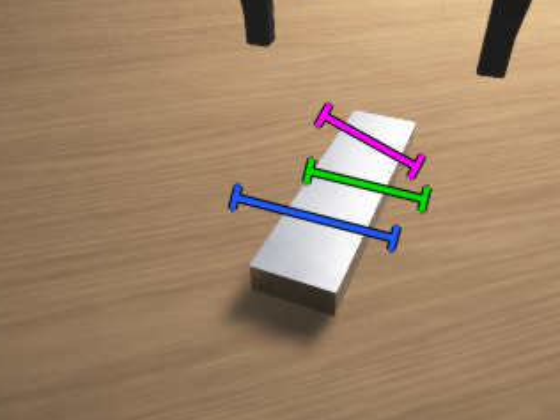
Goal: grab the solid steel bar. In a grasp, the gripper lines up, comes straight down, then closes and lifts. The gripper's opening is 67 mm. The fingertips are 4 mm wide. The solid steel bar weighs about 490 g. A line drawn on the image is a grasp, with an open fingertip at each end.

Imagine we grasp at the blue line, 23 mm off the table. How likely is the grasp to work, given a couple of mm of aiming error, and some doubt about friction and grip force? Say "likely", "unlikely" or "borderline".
unlikely
